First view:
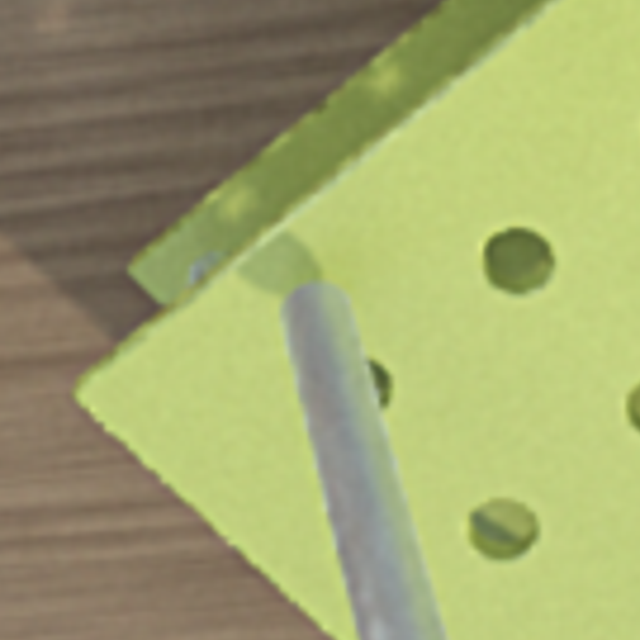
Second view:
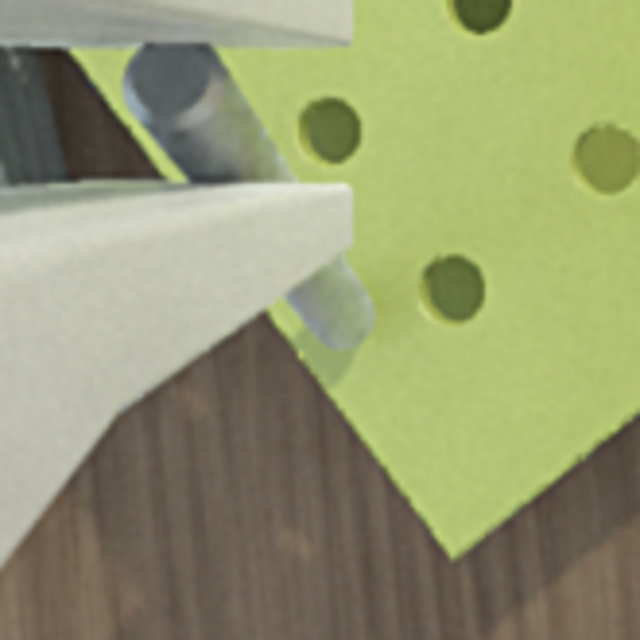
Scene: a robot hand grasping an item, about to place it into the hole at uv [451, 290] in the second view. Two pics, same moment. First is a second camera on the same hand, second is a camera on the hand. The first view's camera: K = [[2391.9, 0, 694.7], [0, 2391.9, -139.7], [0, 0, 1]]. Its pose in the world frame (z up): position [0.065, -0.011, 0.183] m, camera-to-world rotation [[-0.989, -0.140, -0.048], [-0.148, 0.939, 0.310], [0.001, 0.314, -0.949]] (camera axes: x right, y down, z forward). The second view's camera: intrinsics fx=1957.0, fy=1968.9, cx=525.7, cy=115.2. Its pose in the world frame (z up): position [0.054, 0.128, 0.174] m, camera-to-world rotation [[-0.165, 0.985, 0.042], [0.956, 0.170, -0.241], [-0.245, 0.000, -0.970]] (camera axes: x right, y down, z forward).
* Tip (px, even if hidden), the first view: (313, 305)
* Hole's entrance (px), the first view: (355, 389)
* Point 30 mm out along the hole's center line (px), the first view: (293, 635)
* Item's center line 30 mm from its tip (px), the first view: (391, 596)
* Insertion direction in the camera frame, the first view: [0.00, -0.31, 0.95]
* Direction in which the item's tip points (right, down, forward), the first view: [-0.30, -0.46, 0.83]
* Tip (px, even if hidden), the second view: (343, 318)
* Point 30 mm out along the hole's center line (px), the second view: (322, 329)
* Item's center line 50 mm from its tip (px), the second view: (219, 144)
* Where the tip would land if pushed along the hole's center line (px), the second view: (352, 316)
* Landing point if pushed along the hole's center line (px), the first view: (317, 291)

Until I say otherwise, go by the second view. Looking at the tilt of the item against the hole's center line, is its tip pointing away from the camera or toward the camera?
Away

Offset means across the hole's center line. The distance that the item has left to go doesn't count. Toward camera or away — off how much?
8.7 mm away from the camera.

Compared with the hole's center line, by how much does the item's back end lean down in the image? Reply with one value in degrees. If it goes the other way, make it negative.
-13.1

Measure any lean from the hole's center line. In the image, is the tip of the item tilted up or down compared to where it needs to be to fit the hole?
down

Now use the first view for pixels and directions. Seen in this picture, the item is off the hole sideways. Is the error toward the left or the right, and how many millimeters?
Toward the left, 4.7 mm

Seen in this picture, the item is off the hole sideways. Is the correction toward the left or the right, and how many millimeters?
Toward the right, 4.7 mm

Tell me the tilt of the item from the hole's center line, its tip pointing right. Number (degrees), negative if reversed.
-19.6

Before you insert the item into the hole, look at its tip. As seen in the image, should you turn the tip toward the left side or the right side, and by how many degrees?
The right side, 19.6 degrees
